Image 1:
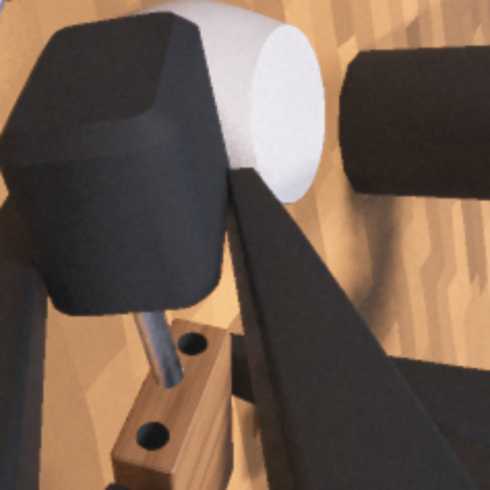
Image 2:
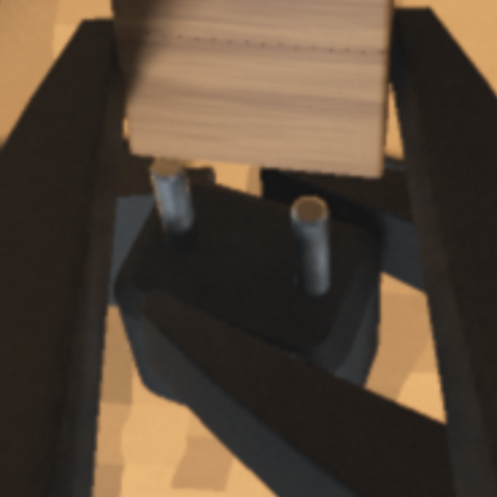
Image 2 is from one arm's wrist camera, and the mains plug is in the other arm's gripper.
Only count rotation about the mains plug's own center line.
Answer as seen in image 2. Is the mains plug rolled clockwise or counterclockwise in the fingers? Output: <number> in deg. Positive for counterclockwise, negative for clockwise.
10
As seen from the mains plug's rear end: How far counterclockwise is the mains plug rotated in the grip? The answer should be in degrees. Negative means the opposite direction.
-10
